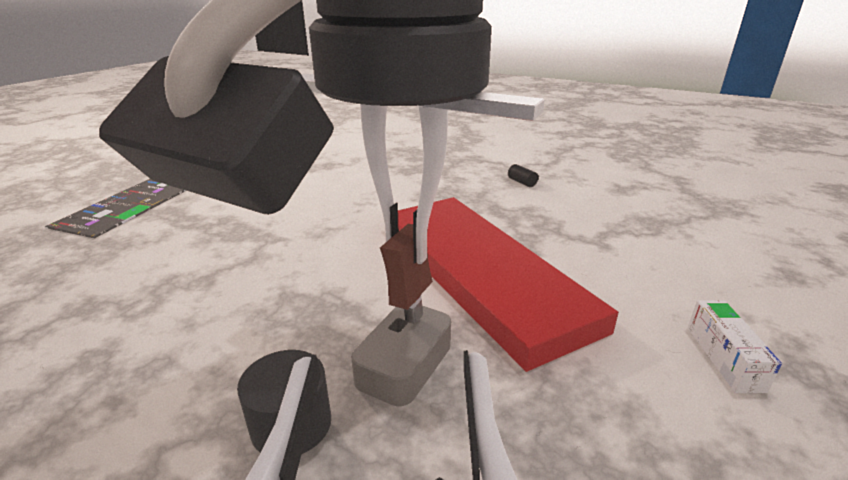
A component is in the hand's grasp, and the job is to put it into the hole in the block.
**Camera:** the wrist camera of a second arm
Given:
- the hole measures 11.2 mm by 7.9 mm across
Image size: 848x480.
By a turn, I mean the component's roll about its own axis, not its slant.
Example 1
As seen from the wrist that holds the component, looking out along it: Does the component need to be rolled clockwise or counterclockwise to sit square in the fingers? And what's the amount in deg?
0°
